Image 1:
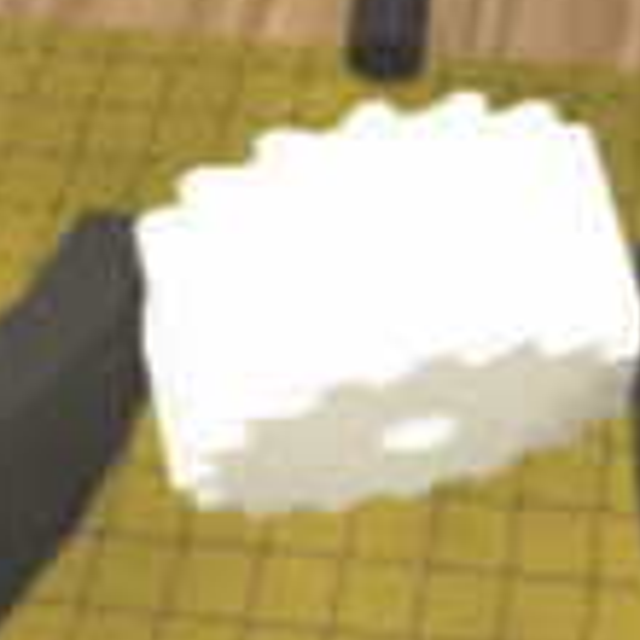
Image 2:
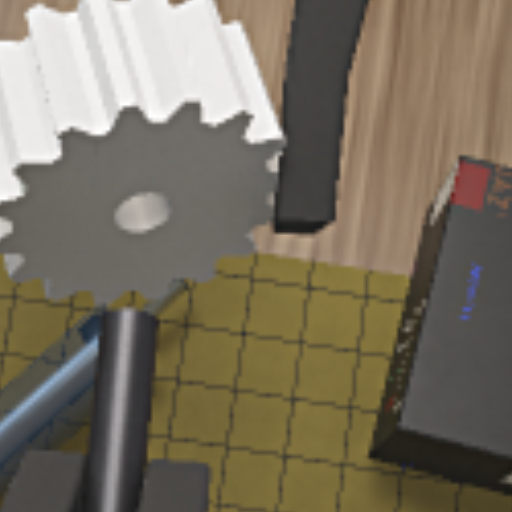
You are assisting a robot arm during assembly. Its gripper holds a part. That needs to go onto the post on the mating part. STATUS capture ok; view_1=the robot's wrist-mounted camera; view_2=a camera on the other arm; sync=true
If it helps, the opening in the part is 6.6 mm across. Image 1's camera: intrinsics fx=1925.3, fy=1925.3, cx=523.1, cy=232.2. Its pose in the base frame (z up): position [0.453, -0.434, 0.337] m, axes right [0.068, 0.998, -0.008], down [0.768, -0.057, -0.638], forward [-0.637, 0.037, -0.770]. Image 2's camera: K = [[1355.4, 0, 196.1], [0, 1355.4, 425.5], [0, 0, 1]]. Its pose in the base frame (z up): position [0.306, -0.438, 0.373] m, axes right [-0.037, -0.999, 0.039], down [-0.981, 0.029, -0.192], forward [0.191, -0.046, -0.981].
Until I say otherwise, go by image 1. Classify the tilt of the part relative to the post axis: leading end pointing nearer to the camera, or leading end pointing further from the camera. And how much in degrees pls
10.2° nearer
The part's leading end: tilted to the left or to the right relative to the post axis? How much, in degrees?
19.3° left
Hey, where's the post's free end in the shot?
[384, 60]
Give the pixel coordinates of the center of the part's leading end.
[365, 212]
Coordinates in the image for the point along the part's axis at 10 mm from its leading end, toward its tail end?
[397, 335]
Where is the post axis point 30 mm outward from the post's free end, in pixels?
[346, 396]
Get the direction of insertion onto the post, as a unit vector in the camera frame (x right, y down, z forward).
[0.05, -0.83, 0.56]
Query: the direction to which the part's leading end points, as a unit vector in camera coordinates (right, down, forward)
[-0.26, -0.90, 0.35]
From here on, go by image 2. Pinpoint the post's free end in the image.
[130, 319]
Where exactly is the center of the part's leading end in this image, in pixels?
[143, 212]
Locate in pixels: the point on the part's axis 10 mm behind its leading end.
[124, 146]
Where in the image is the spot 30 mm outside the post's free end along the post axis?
[153, 78]
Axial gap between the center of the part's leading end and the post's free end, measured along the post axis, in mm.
13.6 mm
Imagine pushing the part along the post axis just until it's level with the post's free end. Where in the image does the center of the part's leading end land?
[133, 324]
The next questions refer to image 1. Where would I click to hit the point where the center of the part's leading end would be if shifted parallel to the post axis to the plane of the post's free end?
[381, 71]
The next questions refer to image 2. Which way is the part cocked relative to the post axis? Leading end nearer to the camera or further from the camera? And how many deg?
13.5° nearer
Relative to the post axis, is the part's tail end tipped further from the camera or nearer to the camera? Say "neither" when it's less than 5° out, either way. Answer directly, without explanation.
Further
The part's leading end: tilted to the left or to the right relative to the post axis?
Right
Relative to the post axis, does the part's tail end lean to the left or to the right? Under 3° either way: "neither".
Left
